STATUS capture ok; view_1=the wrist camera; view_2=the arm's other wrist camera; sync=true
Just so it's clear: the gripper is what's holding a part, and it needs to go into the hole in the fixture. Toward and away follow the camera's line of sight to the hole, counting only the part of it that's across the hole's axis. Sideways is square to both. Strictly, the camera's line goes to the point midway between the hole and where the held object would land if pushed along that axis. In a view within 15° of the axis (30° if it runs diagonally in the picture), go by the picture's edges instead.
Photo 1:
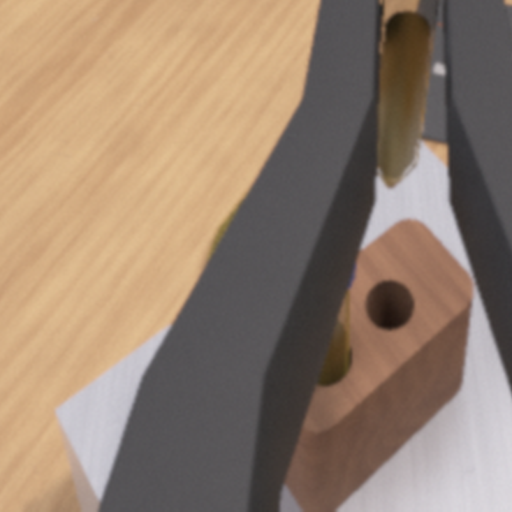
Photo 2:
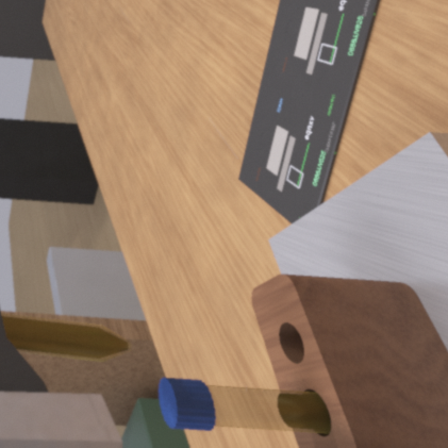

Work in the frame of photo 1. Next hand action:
Swing the part's tail end 2 degrees left, pivoting on its tip. Move the part 0.9 mm right and 5.3 mm away from the camera. Then guide it straight in.
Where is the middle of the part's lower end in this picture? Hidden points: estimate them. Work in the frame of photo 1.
(390, 183)
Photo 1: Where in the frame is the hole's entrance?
(389, 304)
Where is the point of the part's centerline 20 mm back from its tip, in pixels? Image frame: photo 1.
(398, 106)
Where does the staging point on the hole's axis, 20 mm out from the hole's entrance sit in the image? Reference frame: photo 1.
(392, 246)
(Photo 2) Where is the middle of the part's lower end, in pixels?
(130, 346)
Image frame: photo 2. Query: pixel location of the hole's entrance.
(291, 342)
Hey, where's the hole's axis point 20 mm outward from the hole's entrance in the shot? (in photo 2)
(220, 337)
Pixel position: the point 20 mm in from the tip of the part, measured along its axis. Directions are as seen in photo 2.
(55, 337)
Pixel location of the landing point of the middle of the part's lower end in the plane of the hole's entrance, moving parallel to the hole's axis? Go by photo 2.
(304, 358)
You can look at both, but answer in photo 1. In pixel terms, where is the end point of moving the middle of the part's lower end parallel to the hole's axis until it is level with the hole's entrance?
(383, 332)
